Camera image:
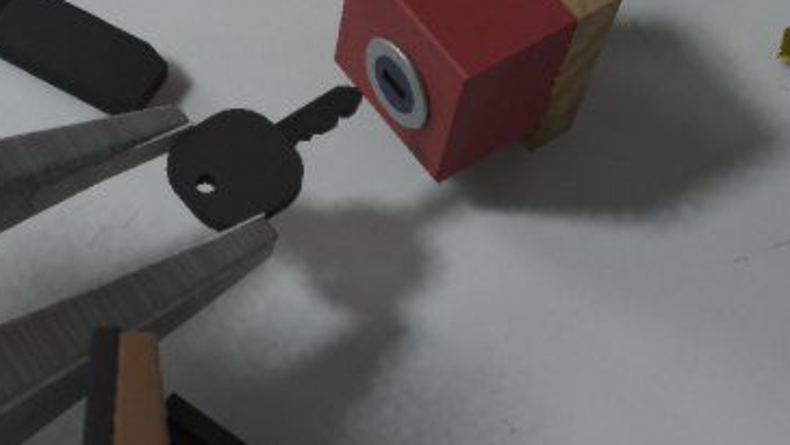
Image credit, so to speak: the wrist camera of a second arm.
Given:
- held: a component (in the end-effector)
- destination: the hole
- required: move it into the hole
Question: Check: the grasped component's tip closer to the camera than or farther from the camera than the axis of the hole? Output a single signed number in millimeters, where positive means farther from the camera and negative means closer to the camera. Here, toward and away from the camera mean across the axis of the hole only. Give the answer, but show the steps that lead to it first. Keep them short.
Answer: Tip at (359,93), hole at (394,84)
Gap along the axis ≈ 8.4 mm
Pushed straight in, it lands at (394,74)
Its miss has a component of 5.3 px closer to the camera
Scale that way ≈ 2.26 px/mm
Offset = 5.3 / 2.26 = 2.3 mm
So: -2.3
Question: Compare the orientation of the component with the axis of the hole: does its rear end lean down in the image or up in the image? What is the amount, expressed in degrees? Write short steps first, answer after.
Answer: Tip at (359,93)
30 mm back along its center line: (234,170)
If it were straight, that would be at (229,163)
The difference has a component of 8.1 px down in the image
At about 5.35 px/mm, that's 8.1 / 5.35 = 1.5 mm
Its rear end leans asin(1.5 / 30) = 3° that way, so its tip points up in the image
So: 3° down
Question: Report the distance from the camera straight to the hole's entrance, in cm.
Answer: 33.9 cm
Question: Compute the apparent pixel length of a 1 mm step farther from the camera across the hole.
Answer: 2.2
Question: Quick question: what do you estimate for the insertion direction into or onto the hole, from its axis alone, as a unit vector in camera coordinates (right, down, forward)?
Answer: [0.84, -0.47, 0.26]
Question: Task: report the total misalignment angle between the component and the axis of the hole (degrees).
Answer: 3
